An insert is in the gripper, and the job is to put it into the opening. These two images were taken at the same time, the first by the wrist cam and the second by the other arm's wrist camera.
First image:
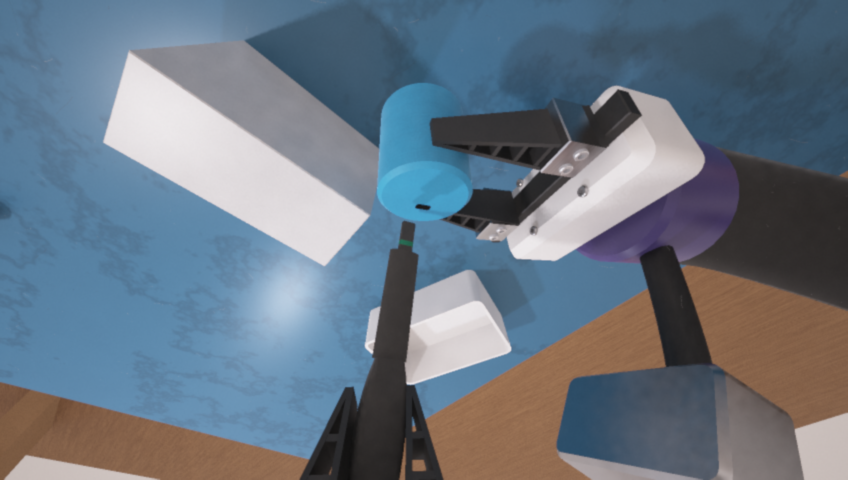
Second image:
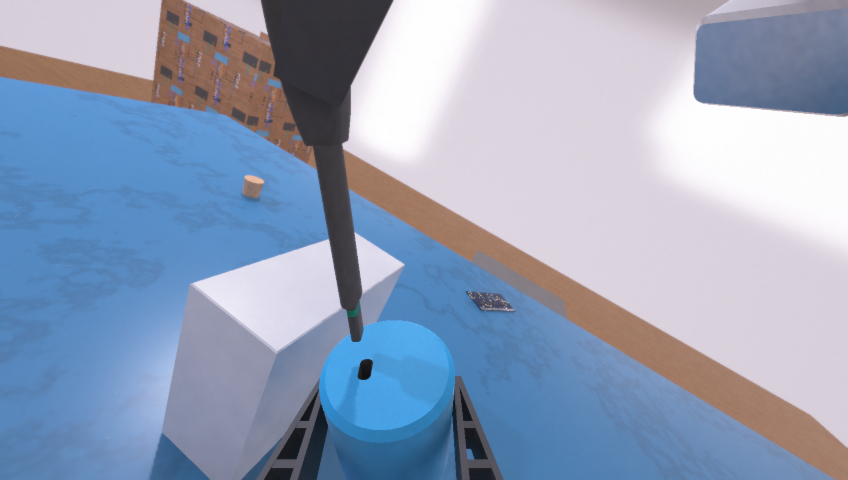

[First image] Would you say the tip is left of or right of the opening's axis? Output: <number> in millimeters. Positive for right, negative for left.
-6.0
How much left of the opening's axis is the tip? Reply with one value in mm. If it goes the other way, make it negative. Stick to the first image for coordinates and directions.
+6.0
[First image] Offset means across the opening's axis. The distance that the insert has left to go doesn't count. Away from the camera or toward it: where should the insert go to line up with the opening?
Toward it
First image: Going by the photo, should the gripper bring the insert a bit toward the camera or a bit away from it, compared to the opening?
A bit toward the camera, 0.6 mm.
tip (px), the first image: (408, 223)
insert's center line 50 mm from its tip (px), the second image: (329, 155)
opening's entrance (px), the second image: (365, 369)
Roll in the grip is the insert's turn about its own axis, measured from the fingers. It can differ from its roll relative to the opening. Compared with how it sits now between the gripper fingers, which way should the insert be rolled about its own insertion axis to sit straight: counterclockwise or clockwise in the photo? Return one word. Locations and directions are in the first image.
counterclockwise
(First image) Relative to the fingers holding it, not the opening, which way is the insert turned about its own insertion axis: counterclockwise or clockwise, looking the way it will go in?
Clockwise
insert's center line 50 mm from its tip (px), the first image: (390, 351)
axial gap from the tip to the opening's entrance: 7.5 mm
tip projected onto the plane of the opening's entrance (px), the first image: (408, 208)
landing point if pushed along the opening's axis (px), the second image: (360, 352)
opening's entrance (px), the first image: (422, 207)
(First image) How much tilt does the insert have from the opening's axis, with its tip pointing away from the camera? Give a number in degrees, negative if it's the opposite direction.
0
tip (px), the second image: (357, 335)
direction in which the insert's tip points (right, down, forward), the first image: [0.10, -0.87, 0.48]
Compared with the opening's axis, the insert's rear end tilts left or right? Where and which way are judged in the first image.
left
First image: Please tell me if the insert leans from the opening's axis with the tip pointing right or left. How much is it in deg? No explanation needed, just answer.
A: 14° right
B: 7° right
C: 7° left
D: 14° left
B
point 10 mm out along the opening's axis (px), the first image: (423, 227)
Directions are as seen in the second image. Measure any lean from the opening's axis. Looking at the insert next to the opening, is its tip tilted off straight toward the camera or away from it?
Its tip is tilted off toward the camera.
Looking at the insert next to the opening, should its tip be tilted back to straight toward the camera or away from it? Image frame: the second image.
Its tip should be tilted back away from the camera.
